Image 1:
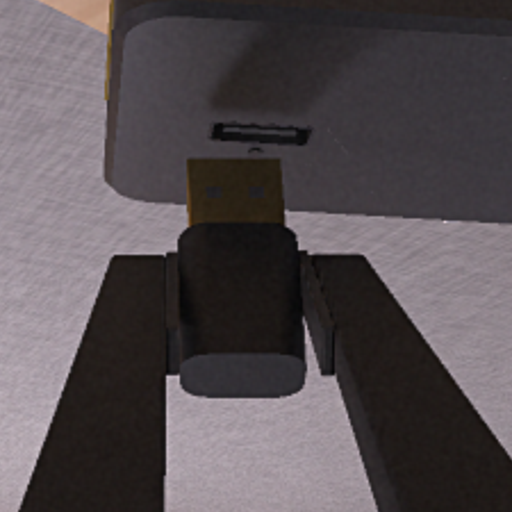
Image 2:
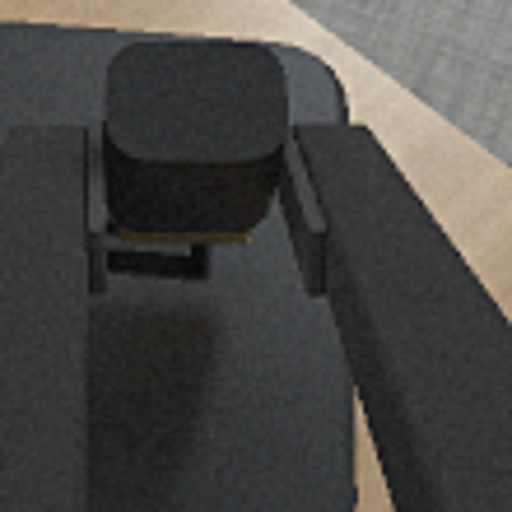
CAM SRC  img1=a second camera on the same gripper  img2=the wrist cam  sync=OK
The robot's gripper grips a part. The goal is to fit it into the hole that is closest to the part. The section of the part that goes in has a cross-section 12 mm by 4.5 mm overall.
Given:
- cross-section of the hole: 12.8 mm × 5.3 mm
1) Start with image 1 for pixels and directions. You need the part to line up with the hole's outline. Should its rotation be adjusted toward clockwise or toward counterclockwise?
It should be adjusted toward clockwise.
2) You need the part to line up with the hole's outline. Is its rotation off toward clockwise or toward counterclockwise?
It's off toward counterclockwise.
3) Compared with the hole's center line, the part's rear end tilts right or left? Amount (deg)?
right, 3 degrees
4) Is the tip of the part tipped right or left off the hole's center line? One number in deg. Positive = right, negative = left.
-3
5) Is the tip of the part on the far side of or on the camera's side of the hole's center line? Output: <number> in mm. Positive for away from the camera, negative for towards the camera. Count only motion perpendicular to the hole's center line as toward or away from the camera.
-0.5
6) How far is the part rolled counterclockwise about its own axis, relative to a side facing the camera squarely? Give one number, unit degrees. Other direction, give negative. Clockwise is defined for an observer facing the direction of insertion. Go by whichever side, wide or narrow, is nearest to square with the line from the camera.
-3
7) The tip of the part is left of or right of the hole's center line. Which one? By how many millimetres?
left, 3.6 mm
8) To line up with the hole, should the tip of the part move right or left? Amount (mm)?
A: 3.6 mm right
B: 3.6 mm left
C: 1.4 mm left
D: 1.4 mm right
A
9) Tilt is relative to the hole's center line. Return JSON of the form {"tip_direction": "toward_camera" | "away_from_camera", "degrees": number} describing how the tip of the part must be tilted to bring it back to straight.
{"tip_direction": "toward_camera", "degrees": 14}
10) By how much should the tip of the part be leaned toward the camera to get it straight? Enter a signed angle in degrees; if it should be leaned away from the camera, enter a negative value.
14°
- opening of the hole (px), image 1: (260, 134)
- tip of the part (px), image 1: (233, 167)
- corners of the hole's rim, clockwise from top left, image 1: (214, 122), (312, 128), (306, 145), (210, 139)
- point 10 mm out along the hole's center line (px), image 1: (260, 205)
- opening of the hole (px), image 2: (140, 248)
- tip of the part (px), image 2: (181, 222)
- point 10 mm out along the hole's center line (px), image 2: (146, 189)
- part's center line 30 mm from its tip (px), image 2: (196, 100)
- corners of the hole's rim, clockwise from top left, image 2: (76, 219), (208, 230), (206, 278), (72, 266)
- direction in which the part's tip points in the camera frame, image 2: [0.05, 0.47, 0.88]
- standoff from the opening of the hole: 5.0 mm
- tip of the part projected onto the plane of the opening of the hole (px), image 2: (178, 251)
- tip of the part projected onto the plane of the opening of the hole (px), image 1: (233, 132)
